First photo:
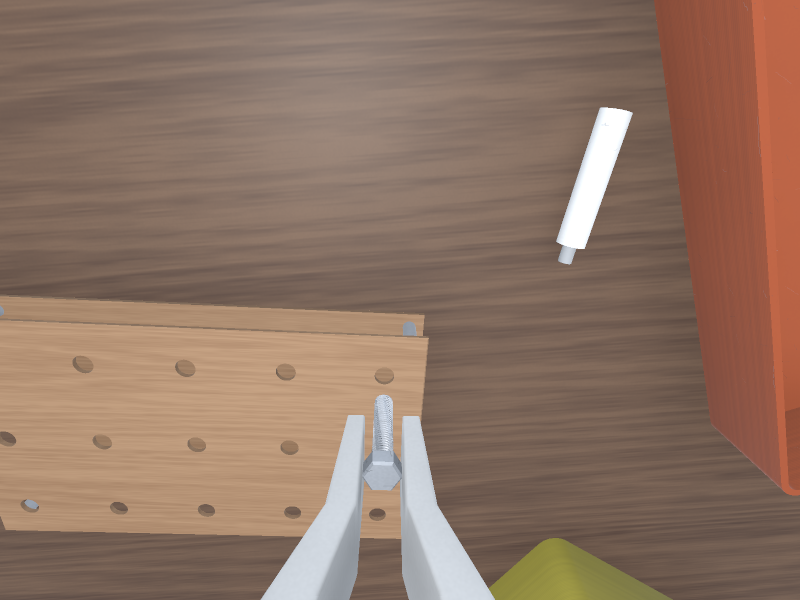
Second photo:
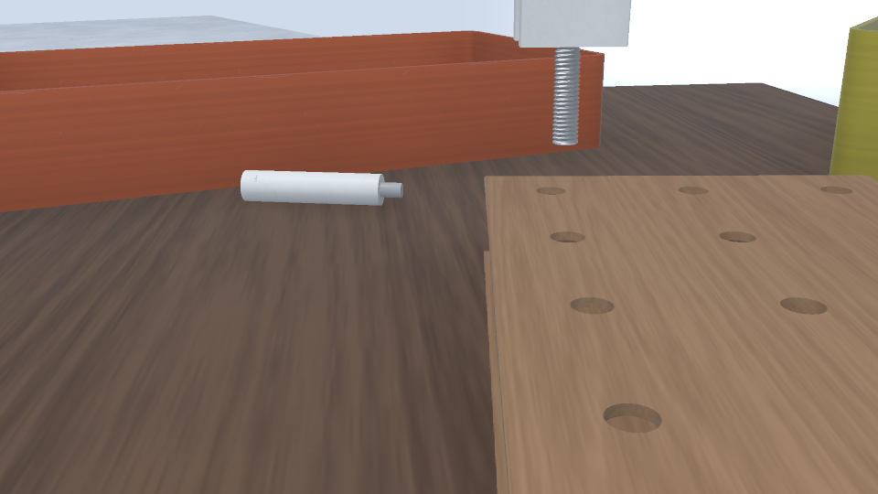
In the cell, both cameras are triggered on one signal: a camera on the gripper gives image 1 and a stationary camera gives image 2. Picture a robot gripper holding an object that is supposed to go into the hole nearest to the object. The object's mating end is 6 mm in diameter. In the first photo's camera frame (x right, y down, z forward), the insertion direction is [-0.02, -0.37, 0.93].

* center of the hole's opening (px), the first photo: [384, 375]
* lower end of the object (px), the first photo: [383, 401]
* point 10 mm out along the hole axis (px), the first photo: [384, 392]
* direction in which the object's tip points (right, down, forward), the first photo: [-0.02, -0.37, 0.93]
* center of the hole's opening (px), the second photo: [551, 190]
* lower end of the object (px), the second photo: [565, 142]
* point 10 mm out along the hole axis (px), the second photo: [552, 148]
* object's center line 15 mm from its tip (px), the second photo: [567, 76]
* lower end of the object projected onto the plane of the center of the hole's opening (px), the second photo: [563, 190]
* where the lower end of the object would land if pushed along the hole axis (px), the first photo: [384, 382]

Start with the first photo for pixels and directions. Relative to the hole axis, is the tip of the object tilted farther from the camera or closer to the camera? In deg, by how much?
0°

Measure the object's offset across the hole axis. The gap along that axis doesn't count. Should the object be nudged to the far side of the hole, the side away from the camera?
No

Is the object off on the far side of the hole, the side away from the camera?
Yes

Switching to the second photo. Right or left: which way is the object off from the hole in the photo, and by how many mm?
Right, 3 mm

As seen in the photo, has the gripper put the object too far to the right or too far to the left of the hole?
It has put it too far to the right.
